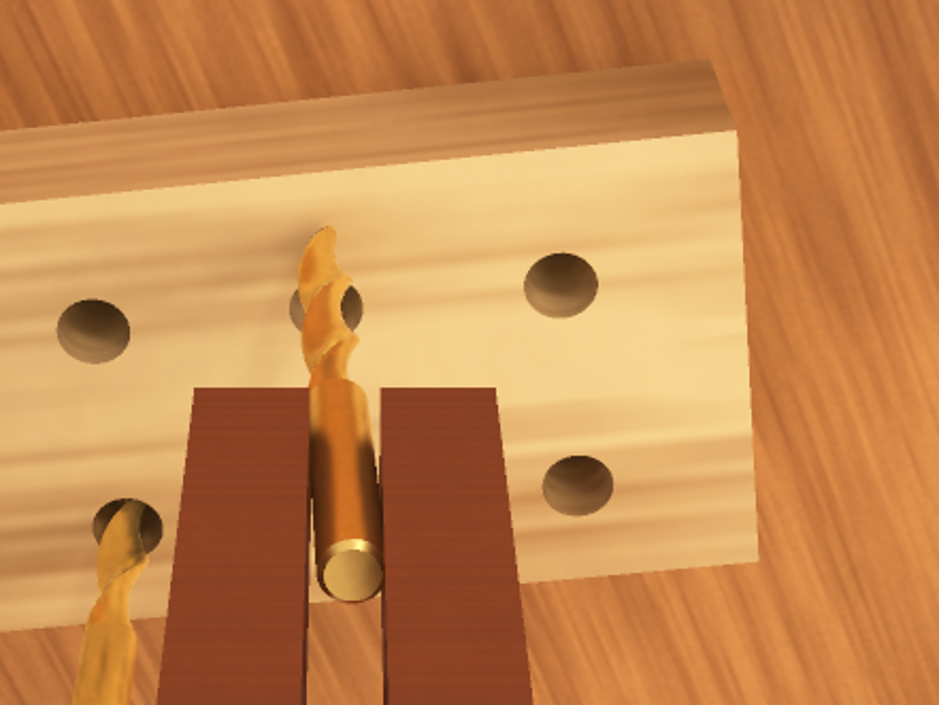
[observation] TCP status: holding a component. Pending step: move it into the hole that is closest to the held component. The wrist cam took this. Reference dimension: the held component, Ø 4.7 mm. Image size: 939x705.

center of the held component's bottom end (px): (322, 249)
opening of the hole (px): (326, 308)
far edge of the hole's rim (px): (325, 341)
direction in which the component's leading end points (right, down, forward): [-0.05, -0.30, 0.95]
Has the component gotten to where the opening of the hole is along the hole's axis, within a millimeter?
yes
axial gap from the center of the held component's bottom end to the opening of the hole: 0.4 mm
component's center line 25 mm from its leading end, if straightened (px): (319, 398)
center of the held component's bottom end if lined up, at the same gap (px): (326, 311)
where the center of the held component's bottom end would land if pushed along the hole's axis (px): (322, 247)
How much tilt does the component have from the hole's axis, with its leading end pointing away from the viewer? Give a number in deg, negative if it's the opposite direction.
5
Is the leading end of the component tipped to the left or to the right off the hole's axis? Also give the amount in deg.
left, 3°
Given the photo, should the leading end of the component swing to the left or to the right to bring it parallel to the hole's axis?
right
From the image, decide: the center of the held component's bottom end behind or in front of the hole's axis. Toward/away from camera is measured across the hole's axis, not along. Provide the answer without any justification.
in front
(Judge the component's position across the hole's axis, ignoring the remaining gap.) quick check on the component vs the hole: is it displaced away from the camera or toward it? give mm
toward the camera, 6.1 mm
